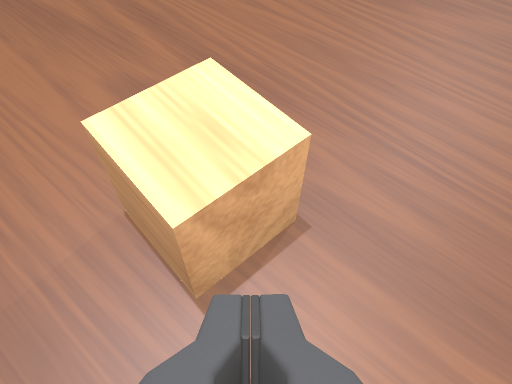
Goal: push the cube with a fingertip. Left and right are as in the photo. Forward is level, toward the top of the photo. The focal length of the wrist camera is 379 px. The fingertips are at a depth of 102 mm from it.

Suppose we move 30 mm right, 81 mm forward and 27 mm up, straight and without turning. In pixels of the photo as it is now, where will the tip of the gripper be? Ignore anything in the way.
(342, 60)

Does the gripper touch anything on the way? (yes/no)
no
